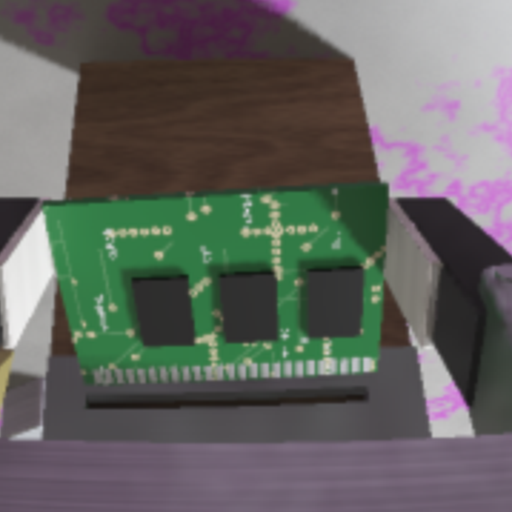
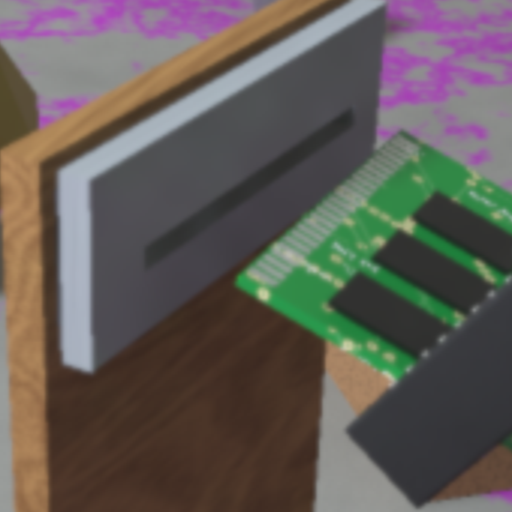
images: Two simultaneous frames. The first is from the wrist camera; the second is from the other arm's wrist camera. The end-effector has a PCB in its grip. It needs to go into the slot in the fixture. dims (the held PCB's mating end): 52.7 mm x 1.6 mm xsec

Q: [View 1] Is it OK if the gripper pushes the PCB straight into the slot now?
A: No. Swing the PCB's rear end 6 degrees to the right and 19 degrees nearer to the camera, pivoting on its leading end. Turn it 2 degrees anticlockwise, as seen from its rear end. Then slide it straight in.
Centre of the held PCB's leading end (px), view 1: (230, 377)
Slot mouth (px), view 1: (227, 399)
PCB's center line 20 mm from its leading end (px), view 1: (222, 291)
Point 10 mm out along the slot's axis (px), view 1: (229, 376)
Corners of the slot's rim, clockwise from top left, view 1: (85, 393), (367, 386), (369, 401), (84, 409)
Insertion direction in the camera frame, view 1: [-0.01, 0.58, 0.81]
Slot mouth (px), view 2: (259, 180)
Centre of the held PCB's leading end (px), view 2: (325, 199)
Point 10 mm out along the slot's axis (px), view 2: (328, 199)
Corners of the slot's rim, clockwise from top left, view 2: (145, 246), (355, 104), (353, 126), (145, 271)
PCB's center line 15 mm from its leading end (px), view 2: (426, 259)
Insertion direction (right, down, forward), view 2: [-0.88, -0.30, 0.38]
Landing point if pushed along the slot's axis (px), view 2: (258, 181)
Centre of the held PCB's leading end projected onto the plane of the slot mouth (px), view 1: (228, 399)
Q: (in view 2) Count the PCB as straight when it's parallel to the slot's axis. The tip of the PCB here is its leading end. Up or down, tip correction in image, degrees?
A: Down 15°
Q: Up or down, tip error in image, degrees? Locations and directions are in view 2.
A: Up 15°
